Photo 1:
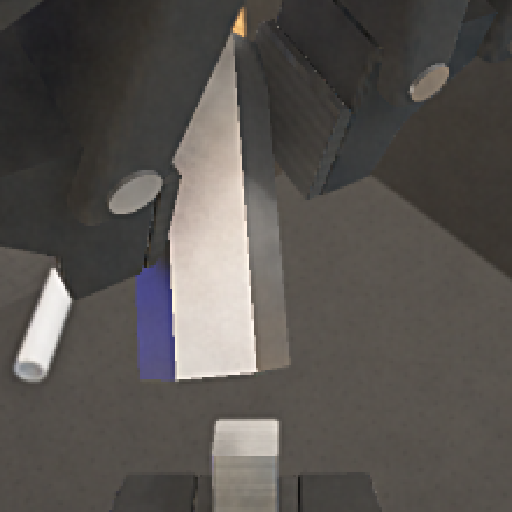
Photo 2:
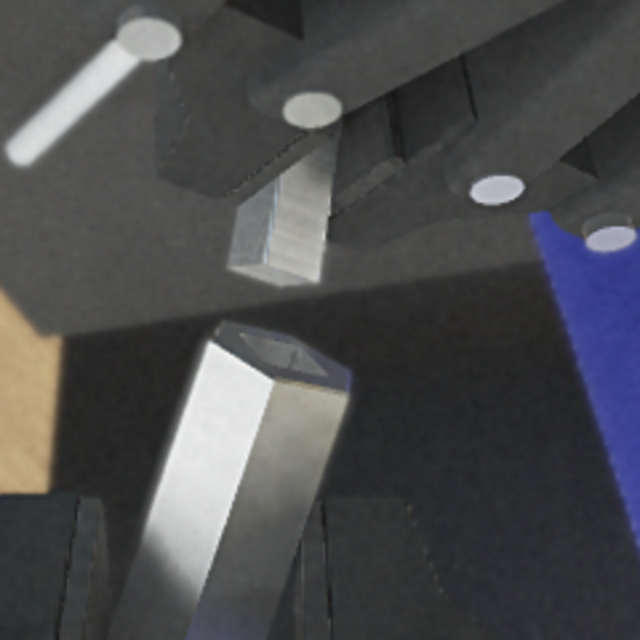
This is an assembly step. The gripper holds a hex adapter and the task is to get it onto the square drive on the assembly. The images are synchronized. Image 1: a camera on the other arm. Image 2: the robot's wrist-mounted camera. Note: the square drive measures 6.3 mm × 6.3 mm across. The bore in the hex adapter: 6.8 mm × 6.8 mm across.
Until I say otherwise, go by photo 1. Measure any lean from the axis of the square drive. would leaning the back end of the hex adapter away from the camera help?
no
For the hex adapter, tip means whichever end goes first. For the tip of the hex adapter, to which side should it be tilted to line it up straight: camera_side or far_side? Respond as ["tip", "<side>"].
["tip", "far_side"]
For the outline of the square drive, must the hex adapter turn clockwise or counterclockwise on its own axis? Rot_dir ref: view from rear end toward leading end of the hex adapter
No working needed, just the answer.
Clockwise
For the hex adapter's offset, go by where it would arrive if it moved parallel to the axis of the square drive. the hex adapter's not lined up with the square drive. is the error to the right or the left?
to the left
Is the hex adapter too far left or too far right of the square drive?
left
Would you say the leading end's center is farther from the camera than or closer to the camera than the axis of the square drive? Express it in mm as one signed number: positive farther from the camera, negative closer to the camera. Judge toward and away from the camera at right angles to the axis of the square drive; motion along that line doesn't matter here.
1
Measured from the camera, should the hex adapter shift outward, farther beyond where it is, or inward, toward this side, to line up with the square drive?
Inward
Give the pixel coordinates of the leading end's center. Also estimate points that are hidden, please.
(215, 375)
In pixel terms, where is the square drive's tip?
(246, 437)
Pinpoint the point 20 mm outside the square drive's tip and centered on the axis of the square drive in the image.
(244, 244)
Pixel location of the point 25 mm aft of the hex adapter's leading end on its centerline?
(200, 127)
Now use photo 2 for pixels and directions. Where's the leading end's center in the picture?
(283, 354)
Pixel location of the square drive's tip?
(272, 275)
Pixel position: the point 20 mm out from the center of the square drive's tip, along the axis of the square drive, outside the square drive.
(231, 516)
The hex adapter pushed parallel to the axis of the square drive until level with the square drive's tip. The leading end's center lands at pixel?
(294, 284)
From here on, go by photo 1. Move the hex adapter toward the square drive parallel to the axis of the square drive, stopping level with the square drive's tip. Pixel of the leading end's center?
(216, 434)
